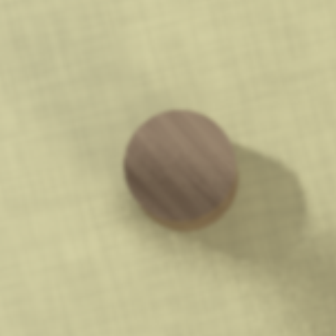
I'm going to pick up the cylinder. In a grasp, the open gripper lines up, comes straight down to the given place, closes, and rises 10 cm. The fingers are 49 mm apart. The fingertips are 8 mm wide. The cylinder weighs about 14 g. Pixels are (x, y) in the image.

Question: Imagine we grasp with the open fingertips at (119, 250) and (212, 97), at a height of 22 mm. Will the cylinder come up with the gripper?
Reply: Yes
